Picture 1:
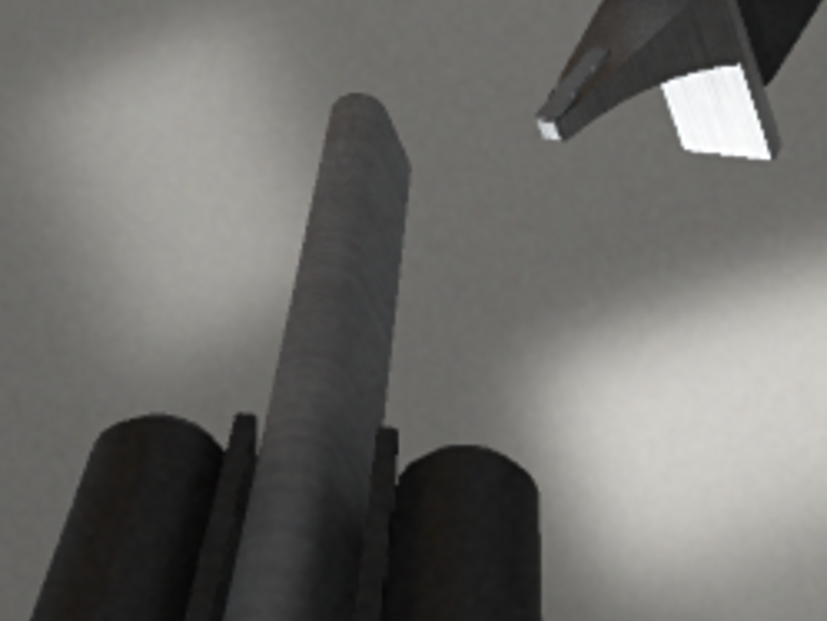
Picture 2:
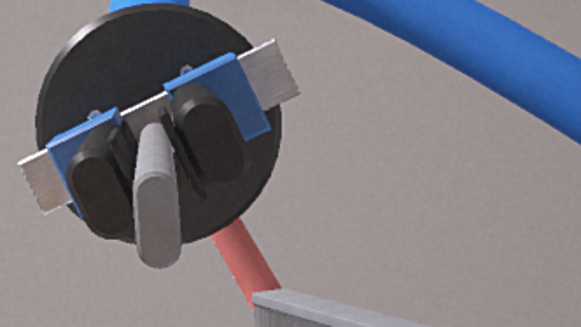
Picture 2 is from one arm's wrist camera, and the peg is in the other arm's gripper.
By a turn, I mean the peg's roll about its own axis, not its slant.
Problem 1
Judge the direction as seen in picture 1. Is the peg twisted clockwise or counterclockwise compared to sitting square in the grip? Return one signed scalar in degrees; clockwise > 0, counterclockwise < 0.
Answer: -22
